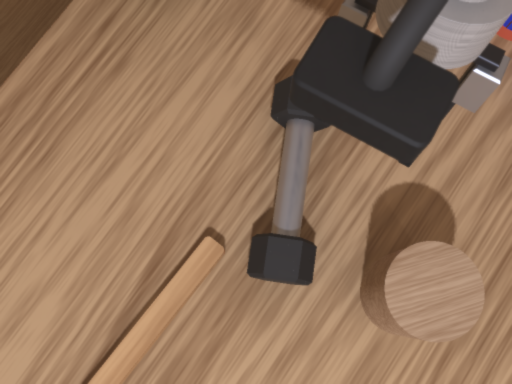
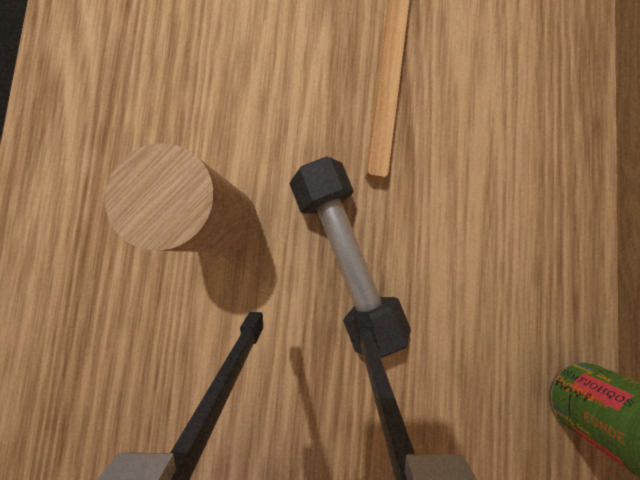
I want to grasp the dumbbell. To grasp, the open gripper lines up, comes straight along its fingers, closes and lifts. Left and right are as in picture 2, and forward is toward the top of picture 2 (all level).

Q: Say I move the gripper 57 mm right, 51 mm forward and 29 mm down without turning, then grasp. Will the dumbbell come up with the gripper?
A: No

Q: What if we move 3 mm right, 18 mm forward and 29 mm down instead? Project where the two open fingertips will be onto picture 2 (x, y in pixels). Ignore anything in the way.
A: (277, 287) and (352, 287)
